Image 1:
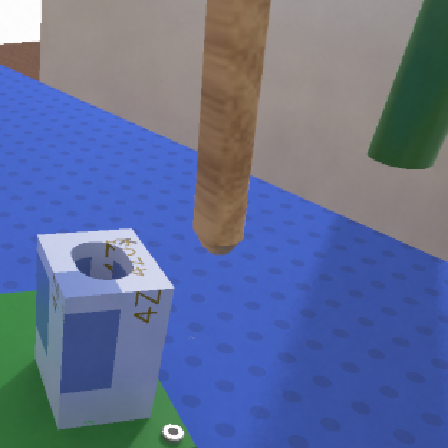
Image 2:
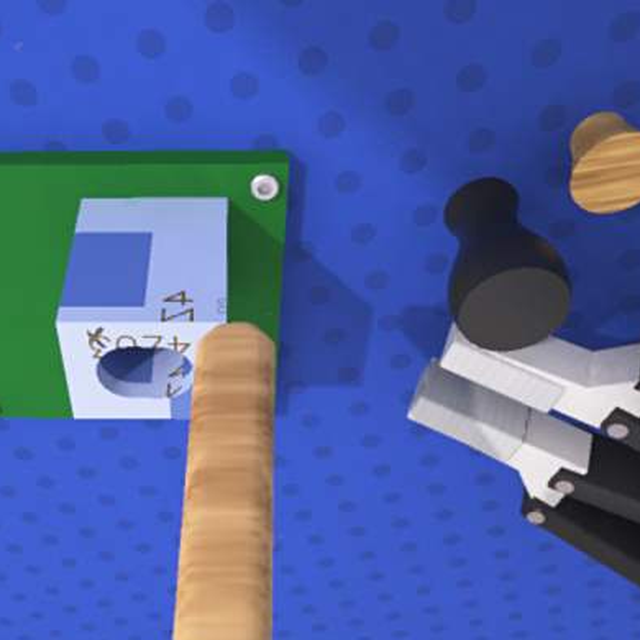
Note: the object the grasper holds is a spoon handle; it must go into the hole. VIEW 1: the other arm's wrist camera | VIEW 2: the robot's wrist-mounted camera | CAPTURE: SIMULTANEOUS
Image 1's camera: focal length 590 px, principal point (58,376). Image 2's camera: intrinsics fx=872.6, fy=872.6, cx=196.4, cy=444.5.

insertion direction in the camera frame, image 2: [0.03, -0.75, 0.66]
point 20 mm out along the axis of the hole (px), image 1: (107,189)
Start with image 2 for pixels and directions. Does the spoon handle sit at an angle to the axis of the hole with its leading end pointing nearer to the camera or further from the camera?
nearer
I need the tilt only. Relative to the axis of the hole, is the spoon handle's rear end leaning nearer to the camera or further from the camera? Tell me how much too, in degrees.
further, 7.0 degrees
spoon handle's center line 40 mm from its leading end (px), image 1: (231,68)
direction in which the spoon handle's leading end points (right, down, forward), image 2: [0.06, -0.82, 0.57]
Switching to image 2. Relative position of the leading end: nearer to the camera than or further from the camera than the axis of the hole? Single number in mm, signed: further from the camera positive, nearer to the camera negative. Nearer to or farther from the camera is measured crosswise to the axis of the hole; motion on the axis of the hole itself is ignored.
-24
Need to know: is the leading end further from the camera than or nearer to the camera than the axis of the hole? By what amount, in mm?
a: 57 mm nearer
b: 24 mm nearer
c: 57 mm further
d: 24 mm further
b
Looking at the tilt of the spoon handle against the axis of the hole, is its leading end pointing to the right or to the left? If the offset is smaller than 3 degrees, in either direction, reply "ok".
ok
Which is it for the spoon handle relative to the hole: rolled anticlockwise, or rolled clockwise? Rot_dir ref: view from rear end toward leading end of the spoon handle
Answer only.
anticlockwise
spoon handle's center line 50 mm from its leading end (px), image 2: (225,567)
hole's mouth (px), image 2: (145,373)
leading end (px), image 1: (216,246)
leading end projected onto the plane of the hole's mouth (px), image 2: (235,291)
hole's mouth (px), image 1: (101,259)
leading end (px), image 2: (235,332)
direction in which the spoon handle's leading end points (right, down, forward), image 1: [0.09, 0.77, 0.63]
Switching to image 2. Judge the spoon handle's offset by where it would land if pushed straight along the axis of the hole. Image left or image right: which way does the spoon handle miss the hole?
Image right
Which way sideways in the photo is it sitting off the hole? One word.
right
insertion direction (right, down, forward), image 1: [-0.04, 0.77, 0.63]
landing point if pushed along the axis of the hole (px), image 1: (206,289)
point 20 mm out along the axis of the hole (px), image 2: (138,440)
